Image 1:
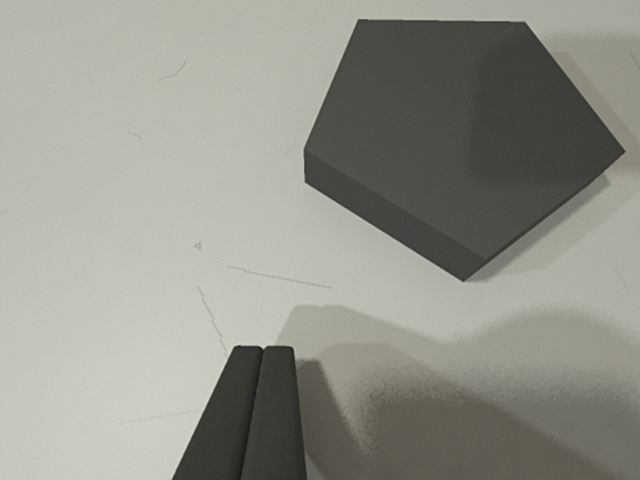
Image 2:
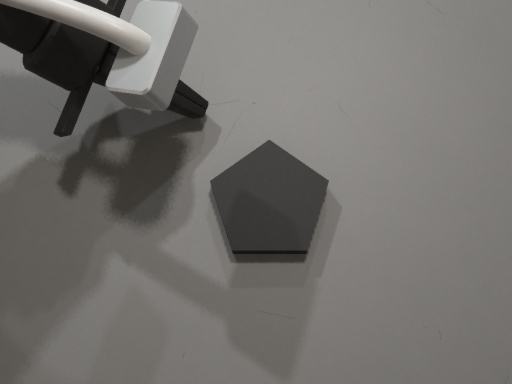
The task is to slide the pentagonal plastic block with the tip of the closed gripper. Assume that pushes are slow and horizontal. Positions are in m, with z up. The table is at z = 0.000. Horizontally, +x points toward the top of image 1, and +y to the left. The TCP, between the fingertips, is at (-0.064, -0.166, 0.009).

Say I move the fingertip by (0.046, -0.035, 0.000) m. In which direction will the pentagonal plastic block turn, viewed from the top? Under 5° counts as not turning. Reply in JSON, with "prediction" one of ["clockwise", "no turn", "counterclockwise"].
{"prediction": "no turn"}

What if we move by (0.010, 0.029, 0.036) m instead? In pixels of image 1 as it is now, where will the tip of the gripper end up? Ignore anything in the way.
(38, 255)

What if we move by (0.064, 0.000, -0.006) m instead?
(280, 141)

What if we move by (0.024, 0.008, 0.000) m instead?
(237, 260)
